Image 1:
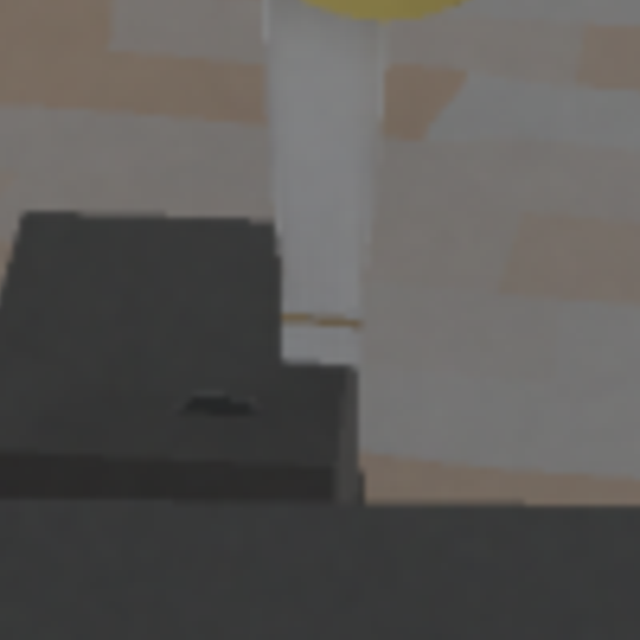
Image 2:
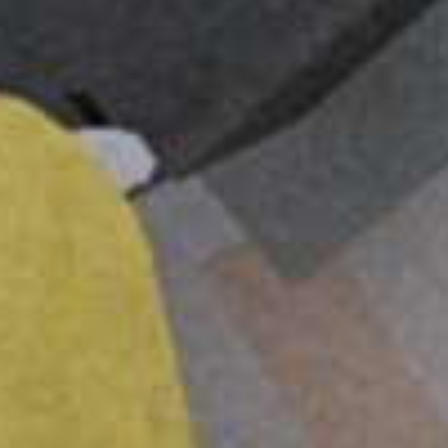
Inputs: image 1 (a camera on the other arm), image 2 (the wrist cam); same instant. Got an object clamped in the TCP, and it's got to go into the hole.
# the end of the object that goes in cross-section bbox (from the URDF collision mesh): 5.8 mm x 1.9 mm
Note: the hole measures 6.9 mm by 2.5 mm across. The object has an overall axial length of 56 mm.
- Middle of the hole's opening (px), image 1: (220, 404)
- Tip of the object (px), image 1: (323, 358)
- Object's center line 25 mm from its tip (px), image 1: (325, 41)
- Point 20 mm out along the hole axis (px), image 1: (217, 163)
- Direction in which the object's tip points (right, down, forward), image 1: [0.03, 0.95, 0.30]
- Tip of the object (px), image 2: (139, 152)
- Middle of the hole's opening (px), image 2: (88, 110)
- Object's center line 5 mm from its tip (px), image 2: (122, 158)
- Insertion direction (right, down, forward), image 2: [0.46, -0.16, 0.88]
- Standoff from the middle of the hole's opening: 0.27 cm
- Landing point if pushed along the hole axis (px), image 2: (149, 148)
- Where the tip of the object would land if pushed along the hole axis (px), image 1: (323, 389)

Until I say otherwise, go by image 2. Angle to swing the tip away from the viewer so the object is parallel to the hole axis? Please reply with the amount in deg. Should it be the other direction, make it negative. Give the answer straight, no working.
-4

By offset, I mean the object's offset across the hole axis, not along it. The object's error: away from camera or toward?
Toward the camera.

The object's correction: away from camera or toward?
Away from the camera.

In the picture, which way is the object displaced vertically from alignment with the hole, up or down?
Down

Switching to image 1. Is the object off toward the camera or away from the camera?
away from the camera

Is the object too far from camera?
Yes
